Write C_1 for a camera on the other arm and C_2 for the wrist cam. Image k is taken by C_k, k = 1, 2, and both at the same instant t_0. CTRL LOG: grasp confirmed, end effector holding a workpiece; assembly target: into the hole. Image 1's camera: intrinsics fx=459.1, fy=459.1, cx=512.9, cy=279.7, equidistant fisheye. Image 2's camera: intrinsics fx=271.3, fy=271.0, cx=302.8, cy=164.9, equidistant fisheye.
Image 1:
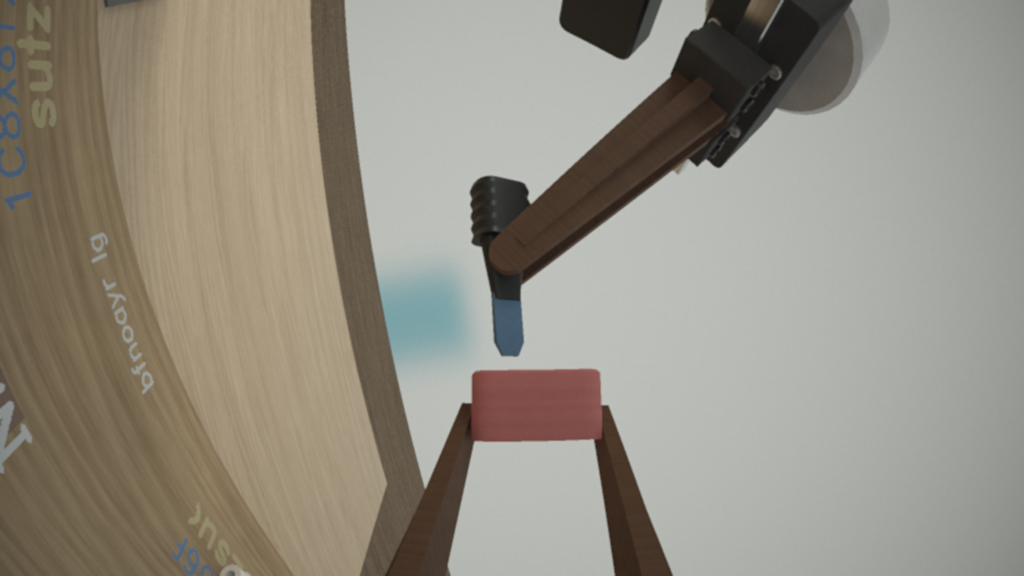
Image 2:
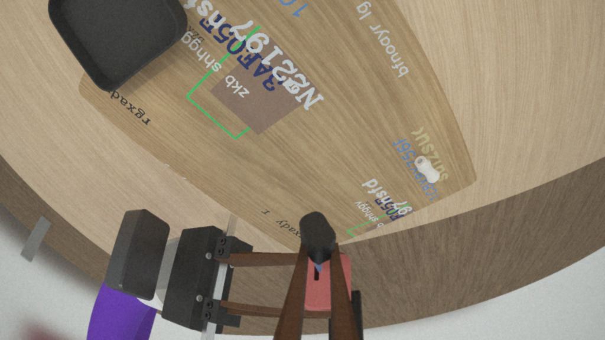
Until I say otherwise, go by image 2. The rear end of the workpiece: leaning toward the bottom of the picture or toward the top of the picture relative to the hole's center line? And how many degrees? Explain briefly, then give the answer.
Tip at (317, 267)
30 mm back along its center line: (317, 244)
If it were straight, that would be at (317, 249)
The difference has a component of 4.1 px toward the top of the picture
At about 2.28 px/mm, that's 4.1 / 2.28 = 1.8 mm
Its rear end leans asin(1.8 / 30) = 3° that way, so its tip points toward the bottom of the picture
So: up, 3°
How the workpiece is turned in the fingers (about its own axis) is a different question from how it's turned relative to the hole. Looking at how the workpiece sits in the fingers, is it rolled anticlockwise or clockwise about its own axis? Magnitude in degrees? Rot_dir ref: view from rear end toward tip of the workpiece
anticlockwise, 29°
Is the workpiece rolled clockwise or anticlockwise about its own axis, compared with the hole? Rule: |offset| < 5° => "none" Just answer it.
anticlockwise
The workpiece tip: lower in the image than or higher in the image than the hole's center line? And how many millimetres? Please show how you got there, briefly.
Tip at (317, 267), hole at (316, 272)
Gap along the axis ≈ 3.9 mm
Pushed straight in, it lands at (317, 269)
Its miss has a component of 3.3 px toward the top of the picture
Scale that way ≈ 1.82 px/mm
Offset = 3.3 / 1.82 = 1.8 mm
So: higher, 1.8 mm
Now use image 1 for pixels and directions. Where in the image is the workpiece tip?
(510, 356)
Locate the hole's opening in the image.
(518, 372)
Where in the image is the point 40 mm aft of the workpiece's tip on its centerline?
(500, 203)
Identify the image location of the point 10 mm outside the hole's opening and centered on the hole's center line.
(517, 330)
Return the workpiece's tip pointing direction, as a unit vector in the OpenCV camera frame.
[0.07, 0.95, -0.30]
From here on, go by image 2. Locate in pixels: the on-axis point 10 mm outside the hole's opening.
(316, 267)
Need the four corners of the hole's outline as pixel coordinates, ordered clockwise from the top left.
(314, 264), (319, 264), (318, 280), (313, 280)
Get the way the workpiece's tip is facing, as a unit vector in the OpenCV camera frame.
[0.04, 0.64, 0.77]
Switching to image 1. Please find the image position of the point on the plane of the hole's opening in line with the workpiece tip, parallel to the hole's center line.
(510, 372)
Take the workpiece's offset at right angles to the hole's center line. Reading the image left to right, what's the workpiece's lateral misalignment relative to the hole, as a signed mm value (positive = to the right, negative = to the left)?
-1.8 mm
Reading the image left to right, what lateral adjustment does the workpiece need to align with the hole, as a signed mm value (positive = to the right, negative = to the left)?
+1.8 mm
